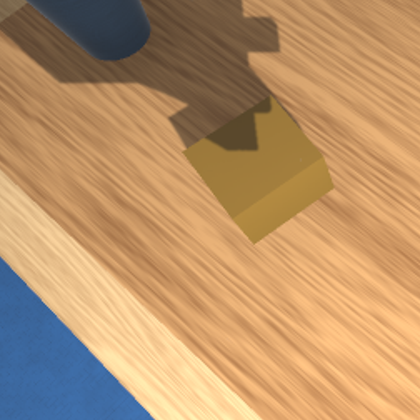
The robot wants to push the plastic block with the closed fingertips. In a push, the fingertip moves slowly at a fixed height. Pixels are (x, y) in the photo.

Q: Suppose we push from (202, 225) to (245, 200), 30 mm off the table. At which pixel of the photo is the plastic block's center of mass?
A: (262, 170)

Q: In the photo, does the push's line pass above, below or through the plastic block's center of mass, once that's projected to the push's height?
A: Below it

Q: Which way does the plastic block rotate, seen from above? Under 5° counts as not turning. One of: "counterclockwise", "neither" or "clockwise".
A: counterclockwise
